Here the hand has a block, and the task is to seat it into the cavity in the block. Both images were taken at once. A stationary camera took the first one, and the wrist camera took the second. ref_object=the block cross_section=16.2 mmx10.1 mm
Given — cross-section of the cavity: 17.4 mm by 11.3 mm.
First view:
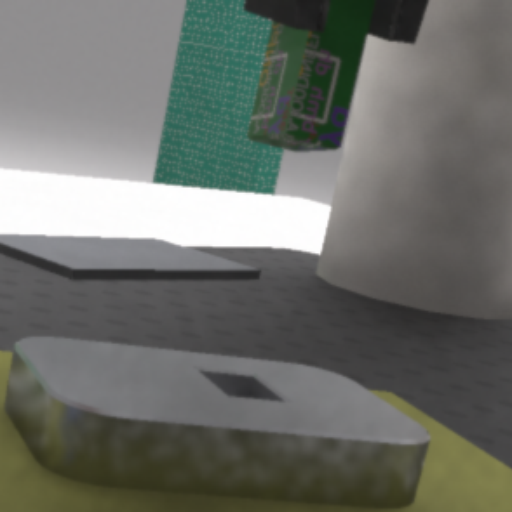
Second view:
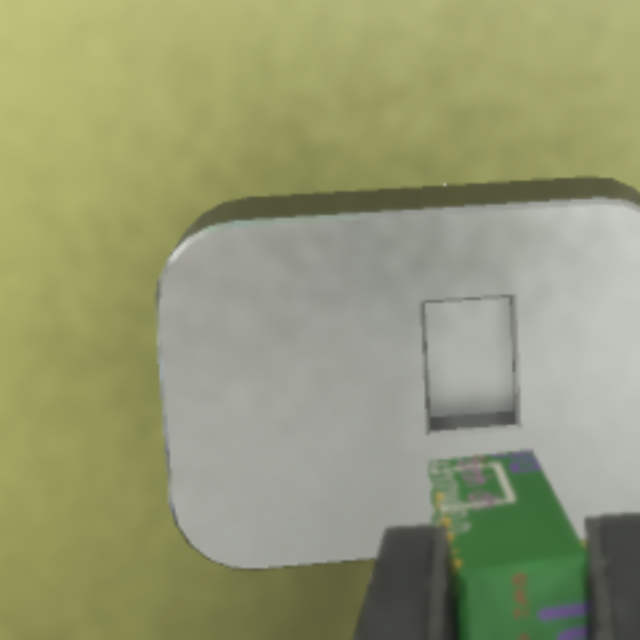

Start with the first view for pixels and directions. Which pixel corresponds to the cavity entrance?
(242, 384)
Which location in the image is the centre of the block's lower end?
(291, 145)
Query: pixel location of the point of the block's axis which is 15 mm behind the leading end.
(312, 56)
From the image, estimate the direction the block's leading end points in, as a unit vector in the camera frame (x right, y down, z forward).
[-0.21, 0.97, 0.12]
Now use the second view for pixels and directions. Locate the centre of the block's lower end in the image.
(484, 537)
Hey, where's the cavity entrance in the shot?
(471, 366)
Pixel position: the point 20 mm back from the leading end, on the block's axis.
(514, 626)
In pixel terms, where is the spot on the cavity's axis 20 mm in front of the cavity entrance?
(478, 434)
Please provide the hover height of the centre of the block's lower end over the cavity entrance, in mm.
42 mm
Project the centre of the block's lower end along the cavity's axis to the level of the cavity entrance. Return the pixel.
(468, 366)
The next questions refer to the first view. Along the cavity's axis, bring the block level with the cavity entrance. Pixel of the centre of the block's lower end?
(240, 383)
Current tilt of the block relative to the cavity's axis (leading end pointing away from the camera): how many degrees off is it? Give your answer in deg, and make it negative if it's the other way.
-10
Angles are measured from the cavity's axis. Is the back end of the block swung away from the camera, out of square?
Yes
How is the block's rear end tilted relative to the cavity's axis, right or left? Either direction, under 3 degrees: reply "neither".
neither
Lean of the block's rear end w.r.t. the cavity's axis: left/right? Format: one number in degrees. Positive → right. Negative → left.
1
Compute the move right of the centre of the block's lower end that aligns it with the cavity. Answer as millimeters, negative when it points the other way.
0
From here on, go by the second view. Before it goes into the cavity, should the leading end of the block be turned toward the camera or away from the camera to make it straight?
toward
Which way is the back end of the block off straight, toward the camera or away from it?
Toward the camera, by 8°.
